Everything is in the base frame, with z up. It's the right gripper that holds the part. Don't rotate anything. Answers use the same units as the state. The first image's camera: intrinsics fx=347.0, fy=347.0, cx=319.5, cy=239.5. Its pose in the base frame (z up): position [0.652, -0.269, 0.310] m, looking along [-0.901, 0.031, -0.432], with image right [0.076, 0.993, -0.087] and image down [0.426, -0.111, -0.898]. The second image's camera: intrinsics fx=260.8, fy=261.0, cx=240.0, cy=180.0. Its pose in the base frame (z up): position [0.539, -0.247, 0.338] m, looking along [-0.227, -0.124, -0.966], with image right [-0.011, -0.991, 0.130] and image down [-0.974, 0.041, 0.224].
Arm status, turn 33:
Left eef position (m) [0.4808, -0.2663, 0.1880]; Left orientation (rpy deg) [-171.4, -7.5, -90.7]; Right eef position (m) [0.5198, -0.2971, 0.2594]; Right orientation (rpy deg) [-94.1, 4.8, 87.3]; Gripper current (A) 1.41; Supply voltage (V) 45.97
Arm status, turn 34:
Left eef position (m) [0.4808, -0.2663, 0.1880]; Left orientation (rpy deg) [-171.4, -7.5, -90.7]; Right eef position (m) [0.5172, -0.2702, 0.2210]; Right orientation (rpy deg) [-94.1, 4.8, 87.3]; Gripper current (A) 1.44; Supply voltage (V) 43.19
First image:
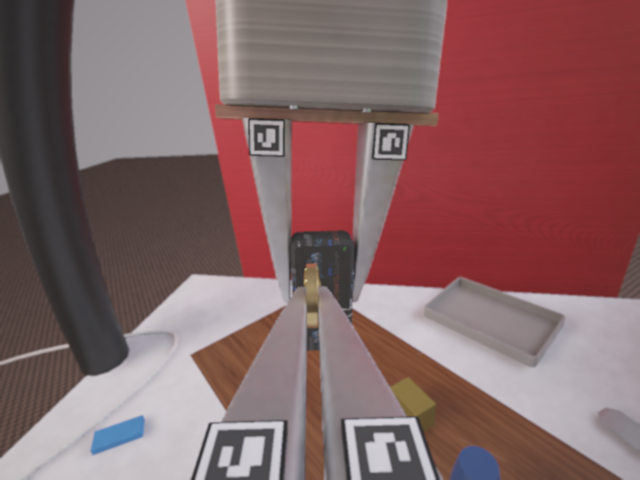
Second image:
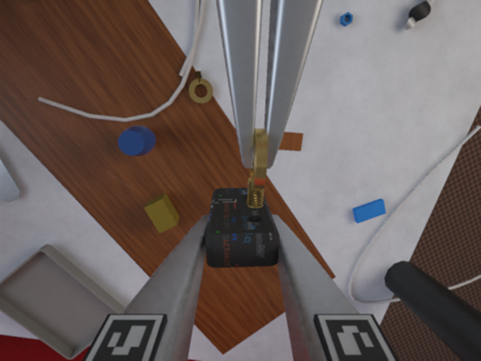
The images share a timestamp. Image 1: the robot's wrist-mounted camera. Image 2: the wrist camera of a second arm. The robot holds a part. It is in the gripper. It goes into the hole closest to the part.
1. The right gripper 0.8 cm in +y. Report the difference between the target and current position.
[0.0000, 0.0080, 0.0000]
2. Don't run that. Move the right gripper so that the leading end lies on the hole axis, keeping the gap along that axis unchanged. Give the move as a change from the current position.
[0.0002, -0.0005, -0.0046]
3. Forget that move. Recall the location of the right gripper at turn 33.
[0.5198, -0.2971, 0.2594]
